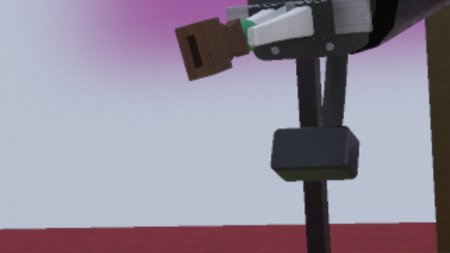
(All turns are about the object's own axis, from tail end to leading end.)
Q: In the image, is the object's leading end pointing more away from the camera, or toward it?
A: toward
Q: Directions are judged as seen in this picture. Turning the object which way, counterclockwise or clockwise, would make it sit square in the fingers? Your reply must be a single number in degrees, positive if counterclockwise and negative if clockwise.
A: -11
